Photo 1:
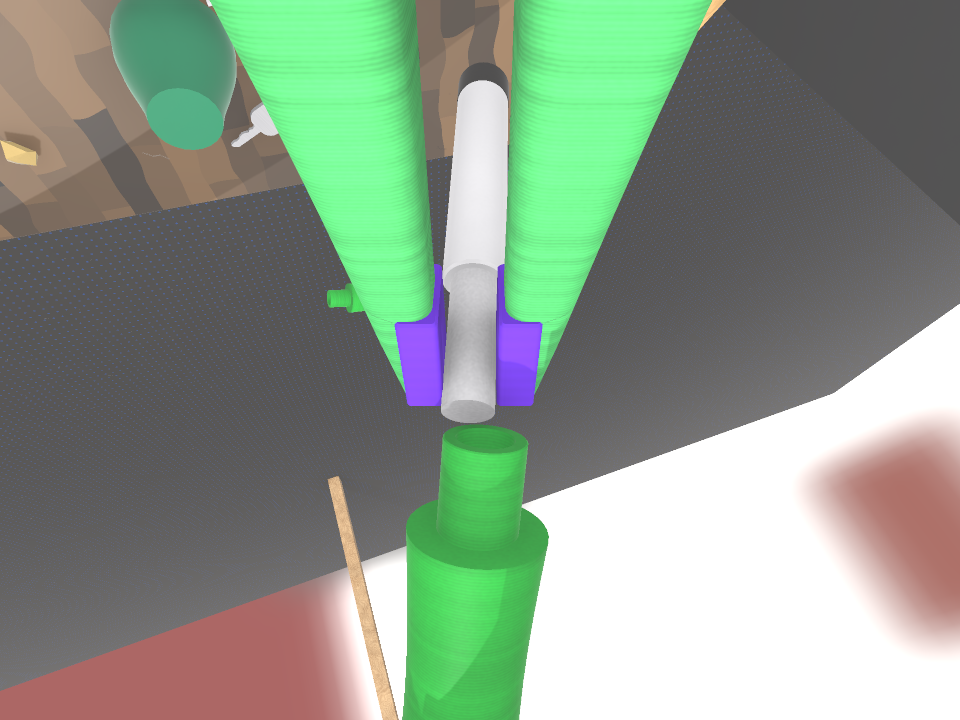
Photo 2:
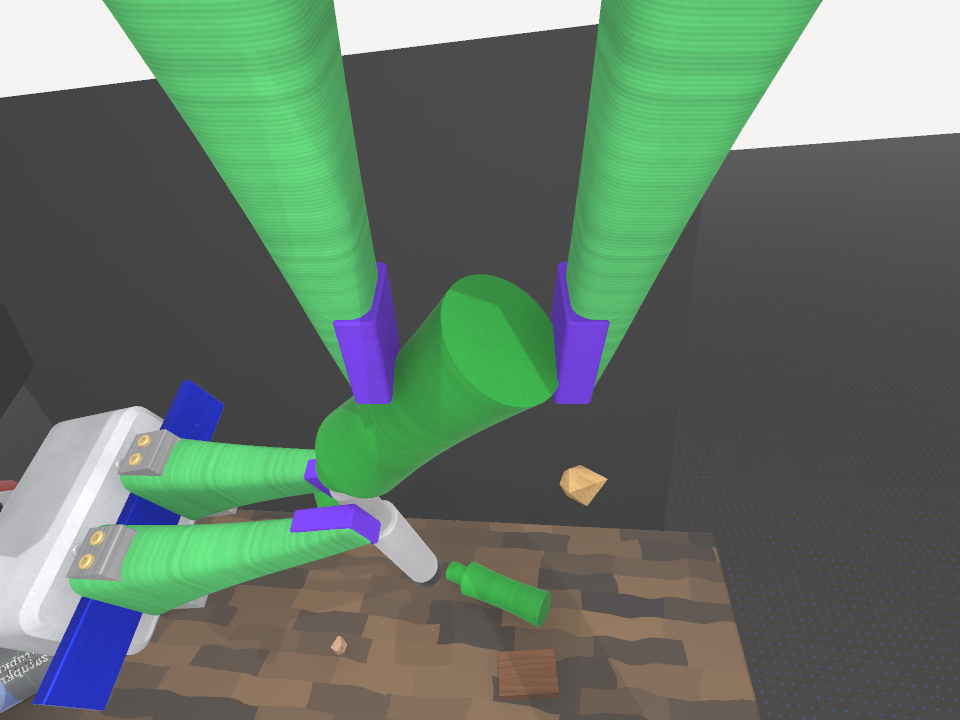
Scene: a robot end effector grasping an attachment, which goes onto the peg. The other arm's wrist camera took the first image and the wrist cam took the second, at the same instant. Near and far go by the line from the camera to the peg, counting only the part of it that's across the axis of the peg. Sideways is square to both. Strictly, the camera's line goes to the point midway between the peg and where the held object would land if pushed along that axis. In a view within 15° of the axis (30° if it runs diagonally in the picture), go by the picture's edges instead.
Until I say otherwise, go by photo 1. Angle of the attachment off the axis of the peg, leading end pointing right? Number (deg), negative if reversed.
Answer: 3
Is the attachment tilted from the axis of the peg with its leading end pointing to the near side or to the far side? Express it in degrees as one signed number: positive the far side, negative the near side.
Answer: -42
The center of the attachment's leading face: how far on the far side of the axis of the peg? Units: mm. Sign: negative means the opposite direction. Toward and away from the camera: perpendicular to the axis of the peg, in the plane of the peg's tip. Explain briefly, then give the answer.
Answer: Photo 1: leading end at (485, 437), peg at (467, 411)
Photo 2: leading end at (341, 467), peg at (345, 484)
Let g be the gap along the axis, d the offset away from photo 1's camera, and s the offset to the right in photo 1
s ≈ 3.8 mm
In photo 1 it looks 5.0 mm out along the axis: 0.91 g + 0.43 d - 0.01 s = 5.0
In photo 2 it looks 5.2 mm out along the axis: 0.53 g - 0.64 d + 0.55 s = 5.2
Solving: g = 5.6 mm, d = -0.2 mm
=> -0.2
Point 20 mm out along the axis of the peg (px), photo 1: (463, 509)
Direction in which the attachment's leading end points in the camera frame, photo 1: [0.08, -0.98, -0.19]
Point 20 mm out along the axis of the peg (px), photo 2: (321, 459)
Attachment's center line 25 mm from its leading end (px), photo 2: (370, 443)
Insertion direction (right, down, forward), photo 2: [0.16, 0.57, 0.80]
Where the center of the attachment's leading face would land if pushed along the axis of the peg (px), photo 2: (347, 473)
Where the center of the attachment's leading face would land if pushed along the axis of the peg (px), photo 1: (486, 412)
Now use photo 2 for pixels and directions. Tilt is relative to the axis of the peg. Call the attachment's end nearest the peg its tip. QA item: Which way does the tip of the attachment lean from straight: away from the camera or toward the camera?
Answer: The tip leans 36° away from the camera.
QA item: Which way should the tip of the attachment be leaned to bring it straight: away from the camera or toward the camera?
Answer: The tip should be leaned 36° toward the camera.
